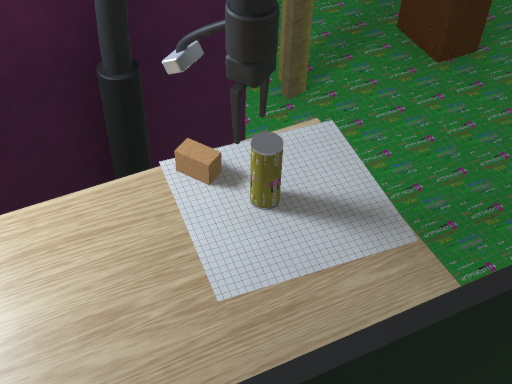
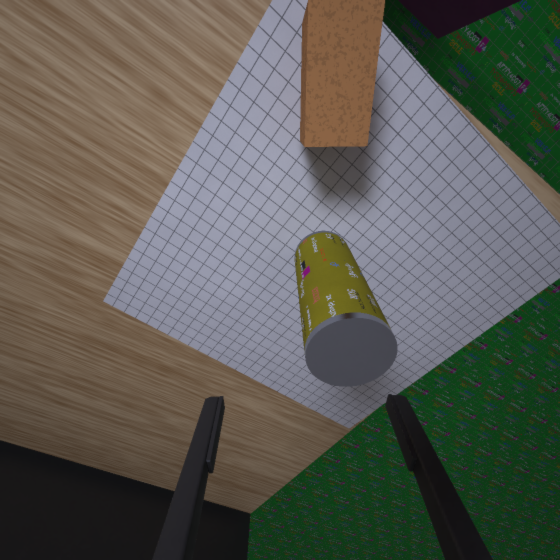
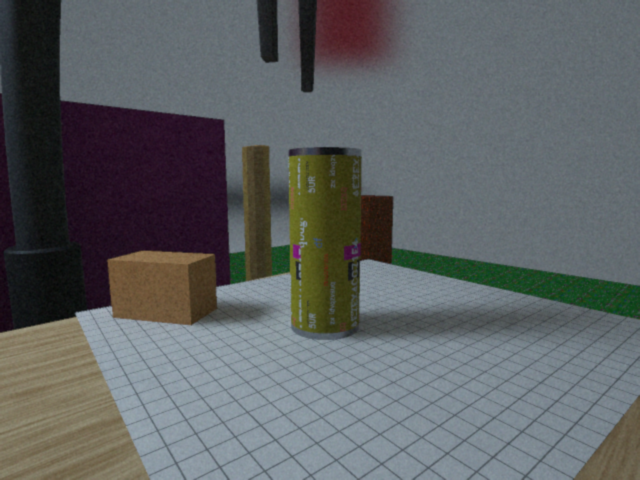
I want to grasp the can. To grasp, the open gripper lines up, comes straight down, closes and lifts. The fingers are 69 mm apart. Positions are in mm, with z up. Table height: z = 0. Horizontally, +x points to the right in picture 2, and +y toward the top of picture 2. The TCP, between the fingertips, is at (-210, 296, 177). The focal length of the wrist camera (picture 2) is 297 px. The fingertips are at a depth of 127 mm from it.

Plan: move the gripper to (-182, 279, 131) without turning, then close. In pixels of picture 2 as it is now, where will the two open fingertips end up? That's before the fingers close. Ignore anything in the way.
(286, 354) and (403, 352)

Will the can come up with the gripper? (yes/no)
yes

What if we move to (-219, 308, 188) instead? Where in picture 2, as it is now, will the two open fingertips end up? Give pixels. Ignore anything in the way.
(193, 403) and (377, 401)

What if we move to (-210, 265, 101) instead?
(245, 339) and (344, 338)

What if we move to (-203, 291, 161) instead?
(244, 380) and (388, 379)

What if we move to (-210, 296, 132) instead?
(237, 332) and (360, 331)

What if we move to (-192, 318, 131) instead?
(269, 298) and (400, 297)

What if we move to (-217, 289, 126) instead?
(227, 336) and (345, 334)

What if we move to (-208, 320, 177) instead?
(223, 360) and (401, 358)

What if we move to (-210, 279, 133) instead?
(239, 357) and (357, 356)
